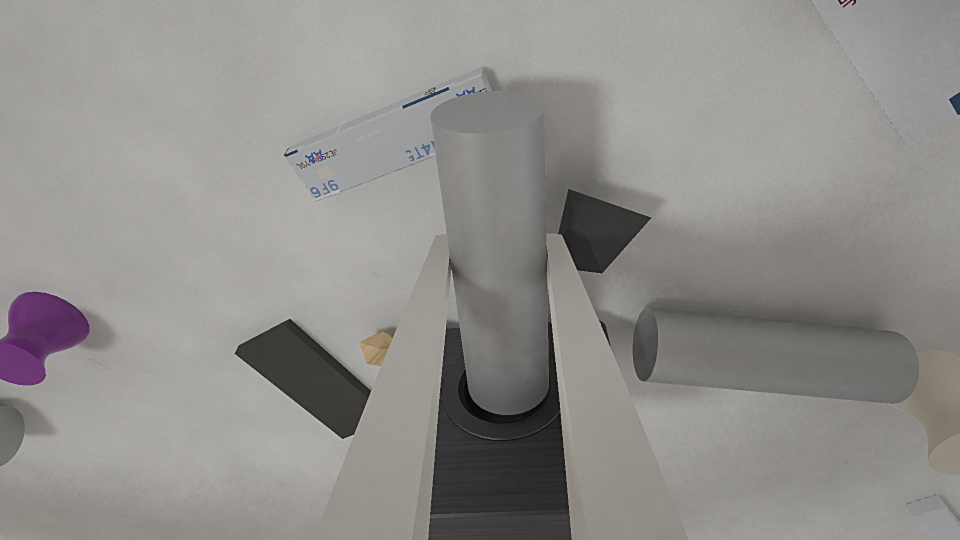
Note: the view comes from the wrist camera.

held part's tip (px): (508,382)
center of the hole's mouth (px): (504,385)
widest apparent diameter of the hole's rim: 82 px
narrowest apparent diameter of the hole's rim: 63 px
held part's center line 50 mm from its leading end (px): (499,273)
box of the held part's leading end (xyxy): [468, 354, 548, 414]
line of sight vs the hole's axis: 41°
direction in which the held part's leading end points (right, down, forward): [0.08, 0.81, 0.59]
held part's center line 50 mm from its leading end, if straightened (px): (496,276)
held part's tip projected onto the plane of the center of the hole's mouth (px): (508,387)
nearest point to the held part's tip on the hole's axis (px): (503,380)
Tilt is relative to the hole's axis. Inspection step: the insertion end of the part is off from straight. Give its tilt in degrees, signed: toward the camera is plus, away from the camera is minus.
2°
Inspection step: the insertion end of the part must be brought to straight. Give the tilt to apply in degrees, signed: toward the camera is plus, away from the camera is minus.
-2°
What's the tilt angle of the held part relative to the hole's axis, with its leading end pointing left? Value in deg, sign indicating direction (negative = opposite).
1
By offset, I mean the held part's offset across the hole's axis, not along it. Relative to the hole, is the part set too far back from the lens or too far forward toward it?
Too far forward toward the lens, 1.3 mm.
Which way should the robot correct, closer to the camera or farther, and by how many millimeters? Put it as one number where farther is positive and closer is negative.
+1.3 mm
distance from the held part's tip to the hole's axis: 2.1 mm
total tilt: 2°
